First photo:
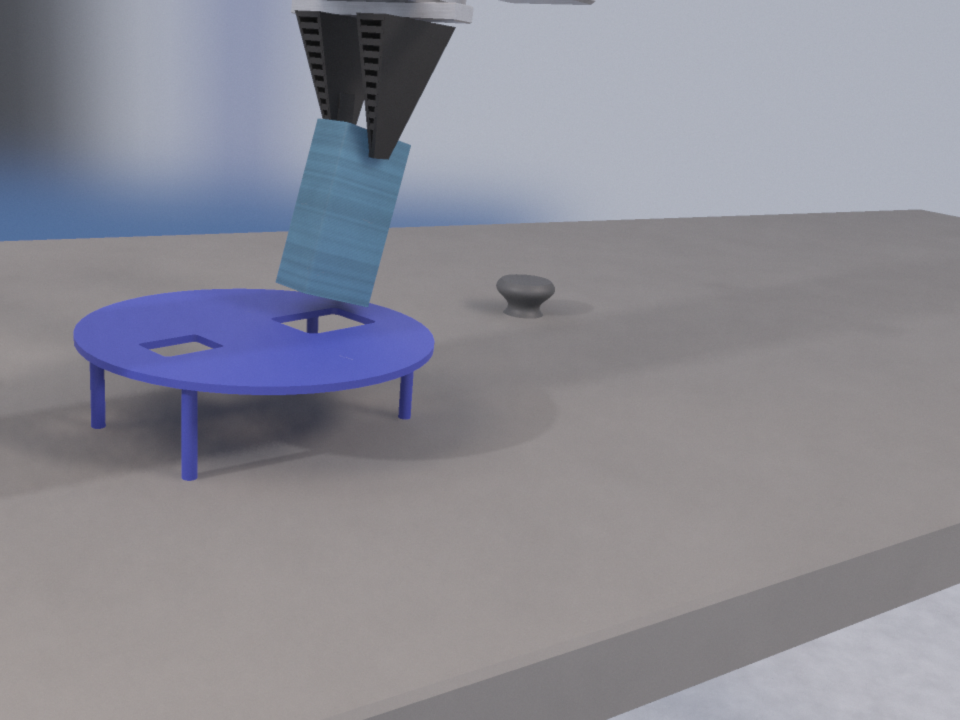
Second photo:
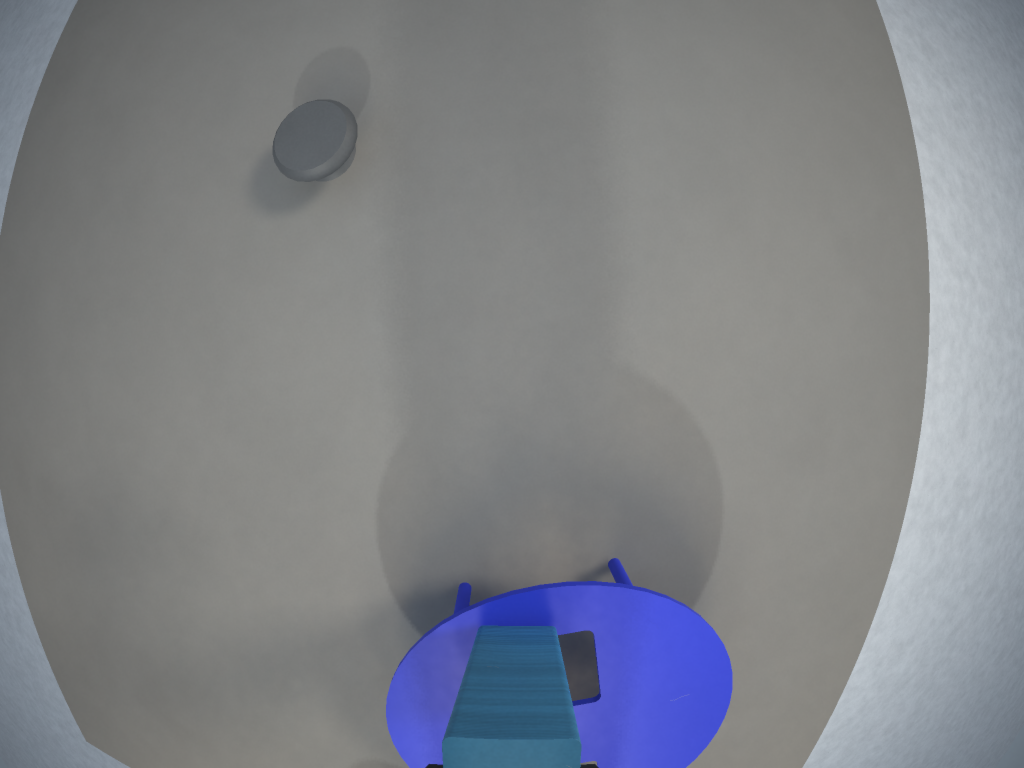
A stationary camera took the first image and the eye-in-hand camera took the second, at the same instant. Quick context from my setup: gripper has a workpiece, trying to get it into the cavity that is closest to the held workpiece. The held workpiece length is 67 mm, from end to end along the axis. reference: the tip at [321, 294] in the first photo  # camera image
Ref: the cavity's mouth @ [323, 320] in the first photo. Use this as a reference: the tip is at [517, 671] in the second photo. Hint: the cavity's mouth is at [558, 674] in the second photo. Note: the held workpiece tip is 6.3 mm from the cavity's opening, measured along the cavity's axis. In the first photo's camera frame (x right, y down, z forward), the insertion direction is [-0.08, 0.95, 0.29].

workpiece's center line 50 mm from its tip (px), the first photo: [353, 173]
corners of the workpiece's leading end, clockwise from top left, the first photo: [273, 281], [338, 296], [369, 307], [304, 293]
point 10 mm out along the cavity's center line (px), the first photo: [324, 295]
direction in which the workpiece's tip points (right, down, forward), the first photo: [-0.27, 0.96, 0.08]
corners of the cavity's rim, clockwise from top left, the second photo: [511, 642], [593, 628], [601, 700], [527, 713]
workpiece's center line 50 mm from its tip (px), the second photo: [513, 757]
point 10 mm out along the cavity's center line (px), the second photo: [562, 693]
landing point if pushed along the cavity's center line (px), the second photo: [516, 659]
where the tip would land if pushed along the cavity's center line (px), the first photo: [321, 309]
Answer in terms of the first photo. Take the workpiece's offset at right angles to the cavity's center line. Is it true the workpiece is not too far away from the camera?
No
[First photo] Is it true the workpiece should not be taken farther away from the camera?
Yes
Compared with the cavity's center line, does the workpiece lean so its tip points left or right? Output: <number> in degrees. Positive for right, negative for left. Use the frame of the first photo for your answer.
-12
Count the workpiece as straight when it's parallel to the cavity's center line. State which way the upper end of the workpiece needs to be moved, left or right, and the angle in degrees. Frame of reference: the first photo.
Left, 12 degrees
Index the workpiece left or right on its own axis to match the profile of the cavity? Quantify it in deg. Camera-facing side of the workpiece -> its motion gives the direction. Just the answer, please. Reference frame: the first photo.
right, 9 degrees
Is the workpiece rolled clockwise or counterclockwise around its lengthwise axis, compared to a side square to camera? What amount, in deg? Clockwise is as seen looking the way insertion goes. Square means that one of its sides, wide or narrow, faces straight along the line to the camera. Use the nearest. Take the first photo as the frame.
counterclockwise, 33 degrees
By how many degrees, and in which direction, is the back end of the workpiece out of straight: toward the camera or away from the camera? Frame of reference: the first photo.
10°, away from the camera
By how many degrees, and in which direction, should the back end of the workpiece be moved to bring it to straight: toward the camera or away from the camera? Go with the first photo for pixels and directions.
10°, toward the camera
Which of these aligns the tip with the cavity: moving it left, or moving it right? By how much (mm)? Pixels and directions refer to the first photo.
right, 1.1 mm
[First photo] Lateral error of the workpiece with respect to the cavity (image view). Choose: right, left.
Left
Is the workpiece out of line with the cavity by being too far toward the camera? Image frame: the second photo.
Yes
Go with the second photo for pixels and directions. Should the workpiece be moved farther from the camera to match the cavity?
Yes
